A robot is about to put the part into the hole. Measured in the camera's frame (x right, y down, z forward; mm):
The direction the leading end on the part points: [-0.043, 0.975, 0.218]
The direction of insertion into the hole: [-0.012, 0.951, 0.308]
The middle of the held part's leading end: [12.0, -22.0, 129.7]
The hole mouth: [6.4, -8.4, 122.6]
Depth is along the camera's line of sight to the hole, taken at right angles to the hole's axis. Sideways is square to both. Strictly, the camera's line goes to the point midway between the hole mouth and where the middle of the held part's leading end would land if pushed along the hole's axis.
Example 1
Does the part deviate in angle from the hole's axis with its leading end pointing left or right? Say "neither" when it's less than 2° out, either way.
neither

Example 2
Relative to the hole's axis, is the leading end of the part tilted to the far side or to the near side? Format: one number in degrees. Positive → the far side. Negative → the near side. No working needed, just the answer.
-5

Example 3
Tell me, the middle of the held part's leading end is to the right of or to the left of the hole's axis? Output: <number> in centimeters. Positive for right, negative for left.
0.5

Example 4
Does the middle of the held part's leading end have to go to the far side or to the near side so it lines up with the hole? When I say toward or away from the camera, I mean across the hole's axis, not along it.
near side
